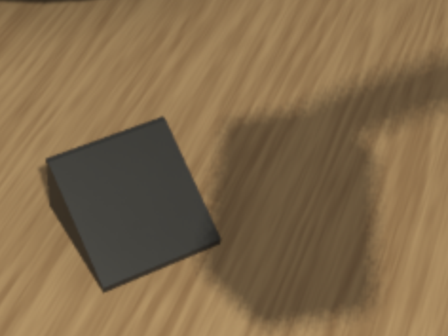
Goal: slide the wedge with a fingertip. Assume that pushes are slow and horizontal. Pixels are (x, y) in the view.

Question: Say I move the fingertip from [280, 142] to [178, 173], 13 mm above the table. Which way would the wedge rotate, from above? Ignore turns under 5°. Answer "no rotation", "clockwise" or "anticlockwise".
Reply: no rotation

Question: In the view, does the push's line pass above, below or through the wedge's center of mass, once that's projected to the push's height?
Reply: Through it

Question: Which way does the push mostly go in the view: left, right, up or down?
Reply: left
